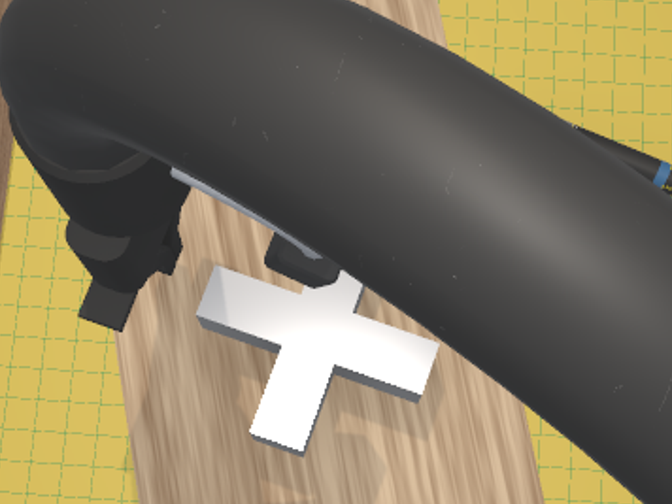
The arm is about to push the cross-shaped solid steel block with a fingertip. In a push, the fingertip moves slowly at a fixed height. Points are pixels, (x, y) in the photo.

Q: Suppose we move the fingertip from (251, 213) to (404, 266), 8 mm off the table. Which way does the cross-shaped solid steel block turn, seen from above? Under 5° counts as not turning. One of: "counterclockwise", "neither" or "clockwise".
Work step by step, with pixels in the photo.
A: In the photo, it goes mostly right.
The center of mass is at (317, 335).
The push's line passes above the center of mass.
Pushing right, above the center of mass, turns it clockwise.
Answer: clockwise
